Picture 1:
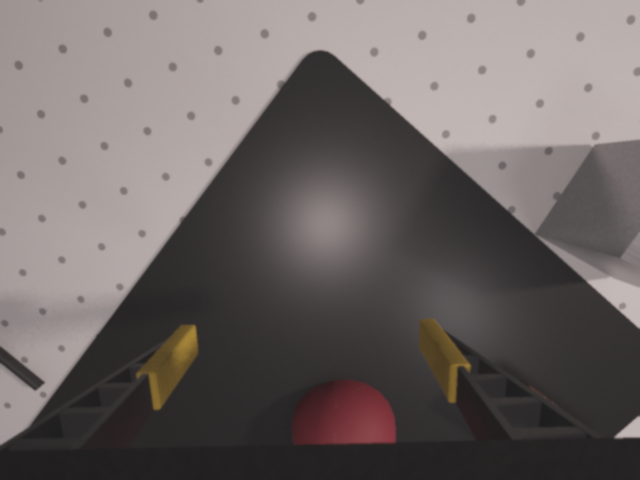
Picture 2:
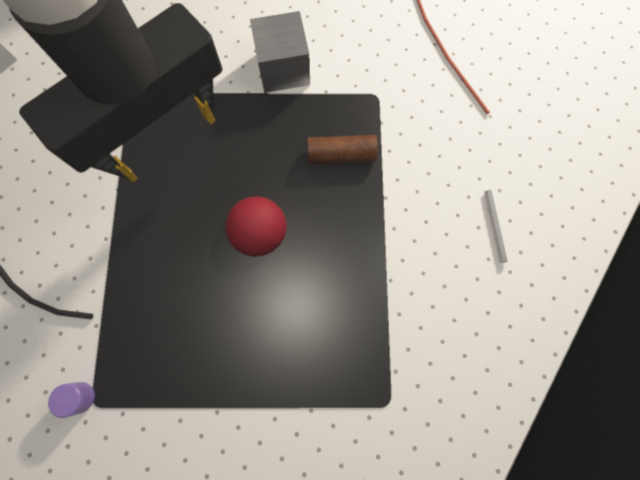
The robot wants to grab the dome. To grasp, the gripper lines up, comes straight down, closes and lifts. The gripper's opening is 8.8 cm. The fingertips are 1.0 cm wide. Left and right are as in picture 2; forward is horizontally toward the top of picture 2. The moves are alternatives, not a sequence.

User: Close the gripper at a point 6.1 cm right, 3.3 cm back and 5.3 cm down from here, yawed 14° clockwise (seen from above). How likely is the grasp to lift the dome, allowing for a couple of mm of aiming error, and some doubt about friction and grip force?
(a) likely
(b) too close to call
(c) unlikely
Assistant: c

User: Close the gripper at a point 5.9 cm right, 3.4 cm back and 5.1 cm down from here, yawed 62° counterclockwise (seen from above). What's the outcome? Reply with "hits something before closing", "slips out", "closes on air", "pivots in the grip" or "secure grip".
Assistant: hits something before closing

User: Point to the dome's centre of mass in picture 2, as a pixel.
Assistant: (254, 223)

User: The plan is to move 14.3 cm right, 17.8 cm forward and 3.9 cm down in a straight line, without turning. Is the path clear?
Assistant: No.
